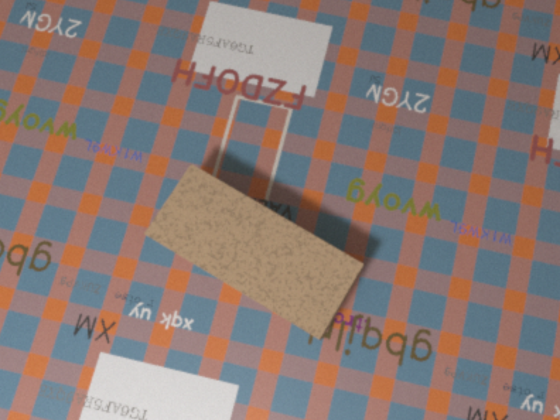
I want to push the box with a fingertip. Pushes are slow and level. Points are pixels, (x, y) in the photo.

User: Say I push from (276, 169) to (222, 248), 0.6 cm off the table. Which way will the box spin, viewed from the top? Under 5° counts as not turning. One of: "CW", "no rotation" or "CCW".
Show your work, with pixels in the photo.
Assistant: In the photo, it goes mostly down.
The center of mass is at (256, 252).
The push's line passes left of the center of mass.
Pushing down, left of the center of mass, turns it counterclockwise.
Answer: CCW
